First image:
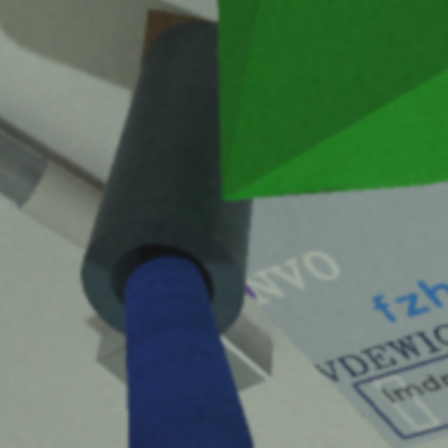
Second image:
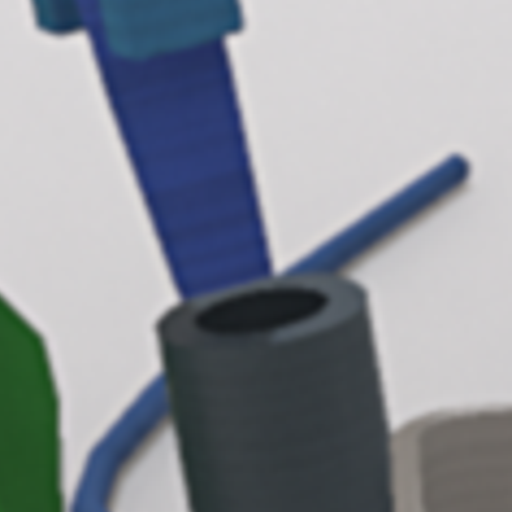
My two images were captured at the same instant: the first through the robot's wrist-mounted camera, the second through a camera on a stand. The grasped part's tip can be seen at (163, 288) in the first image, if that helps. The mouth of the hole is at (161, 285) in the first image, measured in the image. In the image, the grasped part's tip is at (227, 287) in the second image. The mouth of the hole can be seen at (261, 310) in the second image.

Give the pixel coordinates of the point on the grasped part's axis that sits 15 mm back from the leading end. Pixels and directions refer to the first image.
(181, 393)

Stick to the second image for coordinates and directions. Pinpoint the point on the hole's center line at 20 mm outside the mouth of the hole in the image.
(229, 131)

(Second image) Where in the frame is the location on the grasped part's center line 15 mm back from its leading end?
(188, 149)

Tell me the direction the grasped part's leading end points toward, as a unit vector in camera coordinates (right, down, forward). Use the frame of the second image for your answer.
[0.25, 0.96, 0.12]

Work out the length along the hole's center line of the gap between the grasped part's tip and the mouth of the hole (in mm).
3.3

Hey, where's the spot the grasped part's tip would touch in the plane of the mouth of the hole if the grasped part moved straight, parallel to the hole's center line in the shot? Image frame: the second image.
(232, 316)

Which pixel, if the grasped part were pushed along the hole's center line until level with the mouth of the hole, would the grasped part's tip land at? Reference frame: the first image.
(167, 268)

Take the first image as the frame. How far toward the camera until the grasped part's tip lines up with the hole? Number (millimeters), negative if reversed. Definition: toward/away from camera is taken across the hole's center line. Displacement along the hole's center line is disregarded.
-3.1

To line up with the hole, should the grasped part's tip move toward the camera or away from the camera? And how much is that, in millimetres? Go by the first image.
3.1 mm away

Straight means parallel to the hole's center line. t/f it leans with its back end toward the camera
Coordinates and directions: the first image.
true
